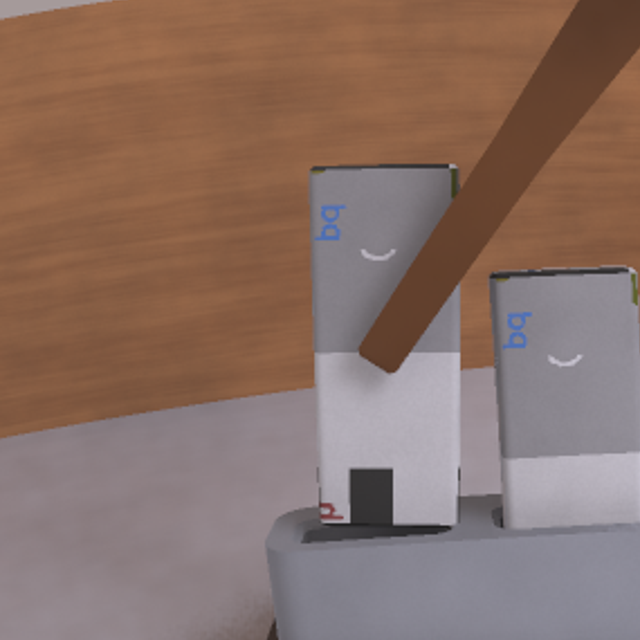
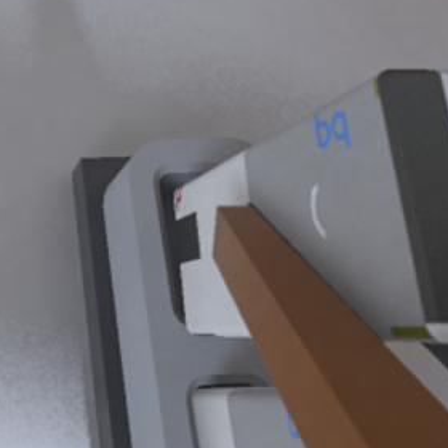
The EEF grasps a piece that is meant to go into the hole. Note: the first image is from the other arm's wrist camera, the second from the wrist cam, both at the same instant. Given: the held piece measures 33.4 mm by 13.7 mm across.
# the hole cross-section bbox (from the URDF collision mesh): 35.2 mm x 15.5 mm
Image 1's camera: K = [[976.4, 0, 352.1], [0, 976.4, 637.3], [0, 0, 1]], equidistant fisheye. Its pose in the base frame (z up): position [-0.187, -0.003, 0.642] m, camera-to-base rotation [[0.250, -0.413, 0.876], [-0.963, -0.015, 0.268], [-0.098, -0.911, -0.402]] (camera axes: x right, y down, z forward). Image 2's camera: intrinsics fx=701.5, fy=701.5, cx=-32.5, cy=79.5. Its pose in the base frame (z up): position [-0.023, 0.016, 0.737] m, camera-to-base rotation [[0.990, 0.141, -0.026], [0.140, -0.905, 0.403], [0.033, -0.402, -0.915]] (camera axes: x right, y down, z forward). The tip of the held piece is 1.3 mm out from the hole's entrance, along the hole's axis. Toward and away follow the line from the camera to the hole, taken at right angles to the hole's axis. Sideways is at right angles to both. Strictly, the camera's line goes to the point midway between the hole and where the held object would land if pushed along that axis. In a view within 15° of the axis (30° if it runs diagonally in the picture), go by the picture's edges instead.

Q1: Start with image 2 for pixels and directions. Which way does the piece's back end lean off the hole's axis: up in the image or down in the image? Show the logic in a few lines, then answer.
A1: Tip at [207, 259]
50 mm back along its center line: [316, 232]
If it were straight, that would be at [310, 210]
The difference has a component of 22.6 px down in the image
At about 6.47 px/mm, that's 22.6 / 6.47 = 3.5 mm
Its back end leans asin(3.5 / 50) = 4° that way, so its tip points up in the image
So: down
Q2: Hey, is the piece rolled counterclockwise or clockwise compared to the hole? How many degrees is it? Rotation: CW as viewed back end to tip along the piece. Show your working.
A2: Across its tip, its midline runs from [200, 192] to [215, 330]
Matched to the hole, that would run from [197, 192] to [218, 330]
So it's rolled about 2° clockwise
So: 2 deg clockwise
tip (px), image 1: [390, 519]
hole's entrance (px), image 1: [372, 526]
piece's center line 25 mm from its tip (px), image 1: [389, 418]
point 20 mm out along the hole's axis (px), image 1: [364, 446]
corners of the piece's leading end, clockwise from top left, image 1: [329, 511], [455, 513], [454, 527], [323, 525]
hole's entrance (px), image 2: [202, 241]
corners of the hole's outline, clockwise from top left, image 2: [159, 171], [220, 169], [249, 317], [182, 320]
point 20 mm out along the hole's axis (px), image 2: [234, 223]
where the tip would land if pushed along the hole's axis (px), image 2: [205, 260]
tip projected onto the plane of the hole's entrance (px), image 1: [390, 524]
